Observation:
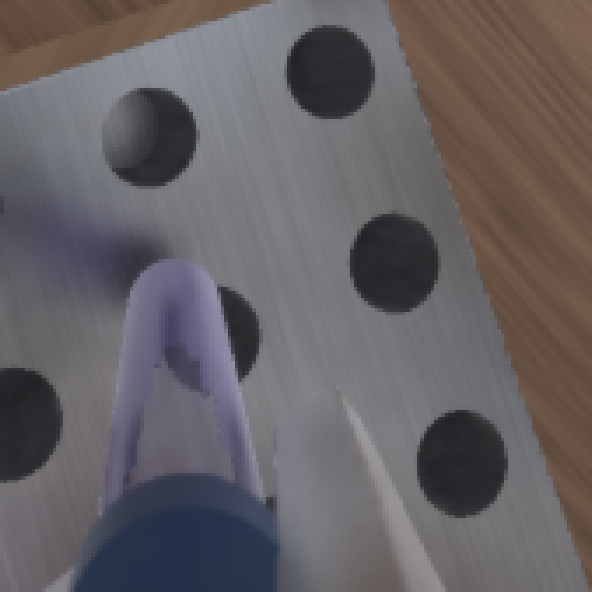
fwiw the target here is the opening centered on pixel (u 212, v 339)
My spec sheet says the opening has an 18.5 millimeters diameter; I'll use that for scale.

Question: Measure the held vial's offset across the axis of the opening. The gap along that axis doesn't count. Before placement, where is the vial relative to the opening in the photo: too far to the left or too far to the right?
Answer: It's too far to the left.
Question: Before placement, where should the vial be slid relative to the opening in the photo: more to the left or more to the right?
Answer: It should be slid more to the right.
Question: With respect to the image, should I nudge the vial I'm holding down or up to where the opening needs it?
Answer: down
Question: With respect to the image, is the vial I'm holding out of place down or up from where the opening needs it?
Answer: up
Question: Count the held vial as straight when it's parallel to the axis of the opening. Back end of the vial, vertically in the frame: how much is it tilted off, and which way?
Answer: 2°, down
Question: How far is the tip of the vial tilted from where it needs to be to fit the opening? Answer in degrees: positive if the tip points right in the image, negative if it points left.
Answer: +9°
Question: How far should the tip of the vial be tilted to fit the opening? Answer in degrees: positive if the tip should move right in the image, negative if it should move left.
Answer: -9°
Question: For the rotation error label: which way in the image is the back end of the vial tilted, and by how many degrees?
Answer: Left, 9°
